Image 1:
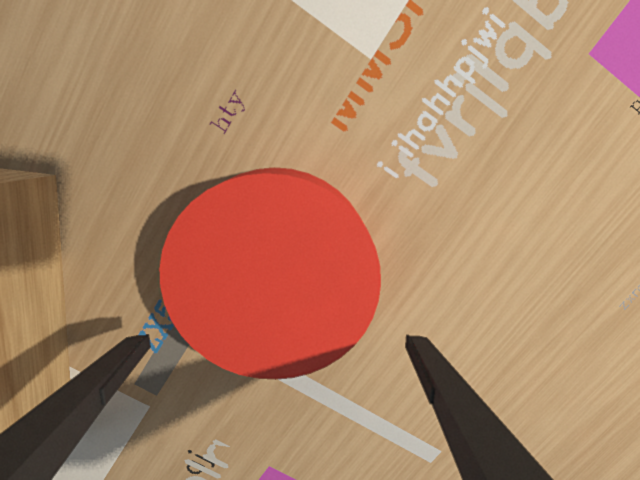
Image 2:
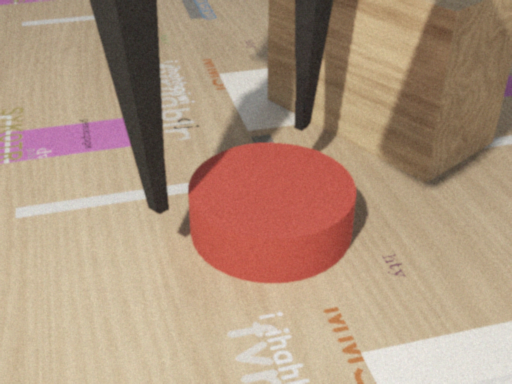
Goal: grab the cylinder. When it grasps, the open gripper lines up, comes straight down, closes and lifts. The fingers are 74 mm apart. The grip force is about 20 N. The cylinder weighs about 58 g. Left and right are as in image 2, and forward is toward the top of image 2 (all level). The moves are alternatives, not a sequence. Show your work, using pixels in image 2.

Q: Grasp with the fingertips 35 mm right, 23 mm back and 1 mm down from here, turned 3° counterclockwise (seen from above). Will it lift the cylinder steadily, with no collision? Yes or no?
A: Open fingertips: (267, 254) and (385, 160)
Their height above the table: 22 mm
Way in: clear.
Between the pads: nothing. They close 2 mm short of it.
Answer: No

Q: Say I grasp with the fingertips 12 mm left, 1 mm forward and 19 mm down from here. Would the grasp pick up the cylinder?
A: Open fingertips: (137, 247) and (268, 166)
Their height above the table: 5 mm
Way in: clear.
The fingers overlap it by 16 mm from their tips.
They only catch its edge, so the first finger pushes it aside.
Answer: No

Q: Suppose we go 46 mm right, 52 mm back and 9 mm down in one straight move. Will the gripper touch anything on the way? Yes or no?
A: Path of the gripper's tip: (237, 165) to (372, 274)
Height above the table: 24 mm to 15 mm
Nothing is in the way.
Answer: No
